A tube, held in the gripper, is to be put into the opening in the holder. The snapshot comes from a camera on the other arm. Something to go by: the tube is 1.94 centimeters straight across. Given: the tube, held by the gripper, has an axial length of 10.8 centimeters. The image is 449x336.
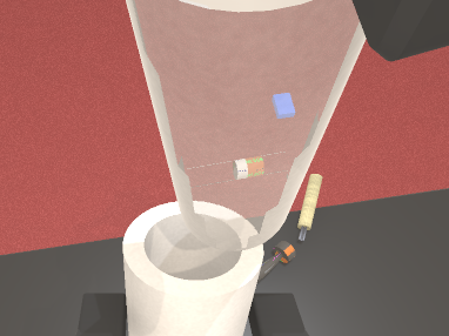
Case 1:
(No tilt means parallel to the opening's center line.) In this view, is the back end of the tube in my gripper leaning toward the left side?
Yes
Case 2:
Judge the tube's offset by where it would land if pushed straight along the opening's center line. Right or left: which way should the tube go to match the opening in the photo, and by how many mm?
Left, 6.6 mm
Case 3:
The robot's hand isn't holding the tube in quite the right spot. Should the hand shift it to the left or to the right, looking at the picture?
It should shift it to the left.
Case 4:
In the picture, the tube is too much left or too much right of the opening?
Too much right
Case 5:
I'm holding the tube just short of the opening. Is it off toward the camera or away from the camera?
It's off toward the camera.
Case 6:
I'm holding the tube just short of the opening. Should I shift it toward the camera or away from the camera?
I should shift it away from the camera.
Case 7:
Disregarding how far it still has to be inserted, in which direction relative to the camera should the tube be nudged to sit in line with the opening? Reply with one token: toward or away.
away
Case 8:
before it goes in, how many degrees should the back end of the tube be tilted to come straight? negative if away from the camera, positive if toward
-31.9°
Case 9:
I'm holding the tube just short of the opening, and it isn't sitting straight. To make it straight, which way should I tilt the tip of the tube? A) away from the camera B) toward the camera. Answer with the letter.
B
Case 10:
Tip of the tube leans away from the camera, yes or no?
Yes
